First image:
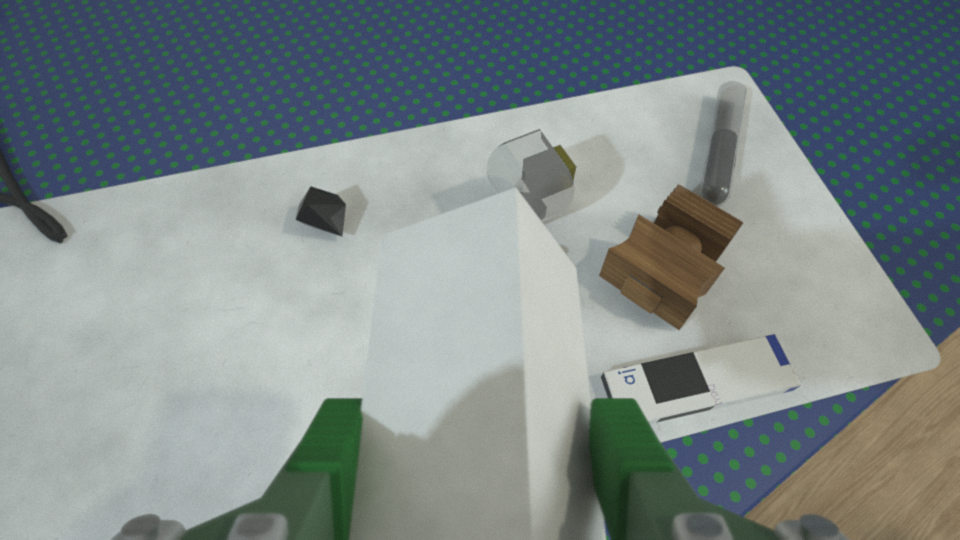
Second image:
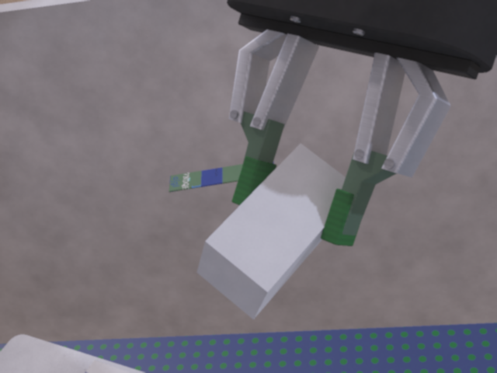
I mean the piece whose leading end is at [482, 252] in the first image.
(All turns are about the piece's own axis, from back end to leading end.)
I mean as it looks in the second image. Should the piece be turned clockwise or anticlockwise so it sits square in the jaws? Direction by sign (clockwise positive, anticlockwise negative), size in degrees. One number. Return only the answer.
-29
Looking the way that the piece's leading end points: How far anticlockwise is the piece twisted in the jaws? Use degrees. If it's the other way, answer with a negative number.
29
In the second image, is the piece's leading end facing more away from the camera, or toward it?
Toward
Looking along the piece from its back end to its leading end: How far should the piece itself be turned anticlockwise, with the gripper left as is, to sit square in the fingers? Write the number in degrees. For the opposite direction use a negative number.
-29
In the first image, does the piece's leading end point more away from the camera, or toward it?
Away
